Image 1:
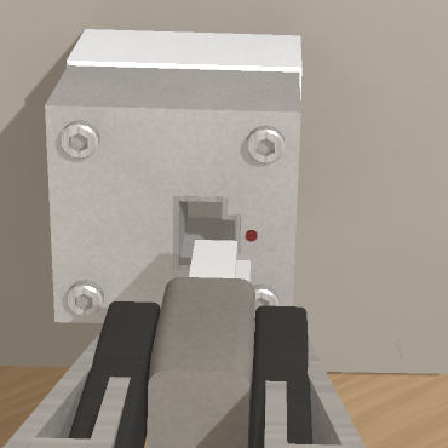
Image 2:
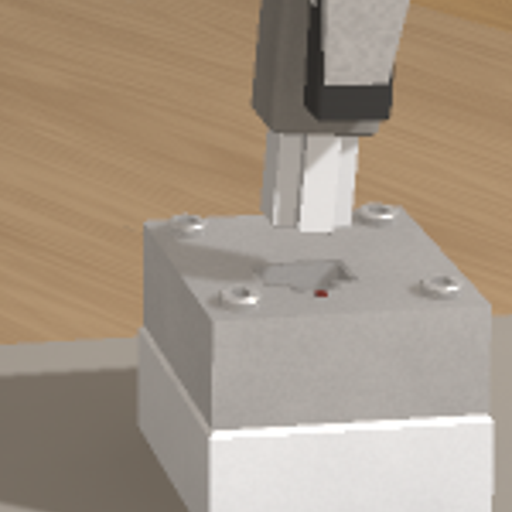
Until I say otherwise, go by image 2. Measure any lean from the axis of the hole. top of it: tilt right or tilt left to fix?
left

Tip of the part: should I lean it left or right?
Right.

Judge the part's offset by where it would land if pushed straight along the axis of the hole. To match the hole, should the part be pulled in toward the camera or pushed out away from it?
Pushed out

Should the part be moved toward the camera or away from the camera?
away from the camera

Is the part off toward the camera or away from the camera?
toward the camera
